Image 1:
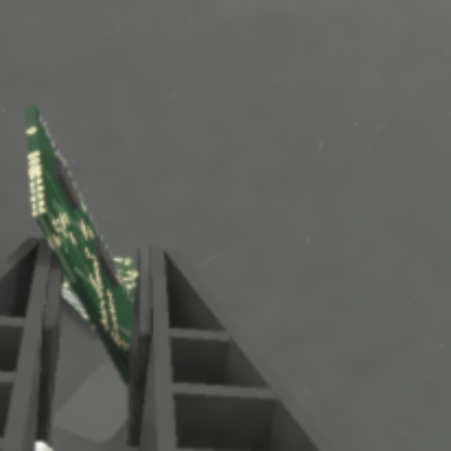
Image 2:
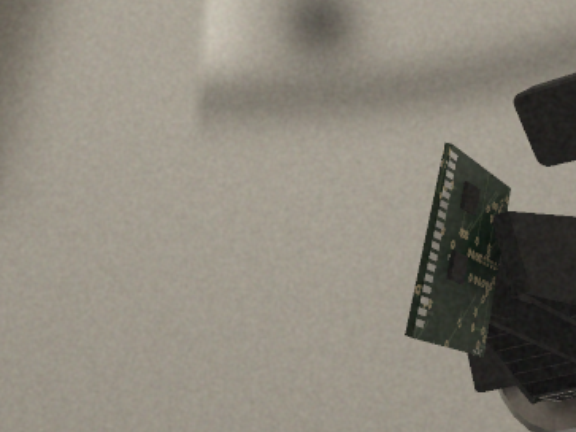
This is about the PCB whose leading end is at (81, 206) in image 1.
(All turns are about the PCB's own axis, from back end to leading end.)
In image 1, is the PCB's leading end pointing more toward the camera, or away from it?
Away

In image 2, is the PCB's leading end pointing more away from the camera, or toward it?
Toward

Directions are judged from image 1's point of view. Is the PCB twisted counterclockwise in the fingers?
Yes

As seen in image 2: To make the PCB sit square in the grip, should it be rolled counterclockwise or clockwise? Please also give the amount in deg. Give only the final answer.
Counterclockwise, 28°
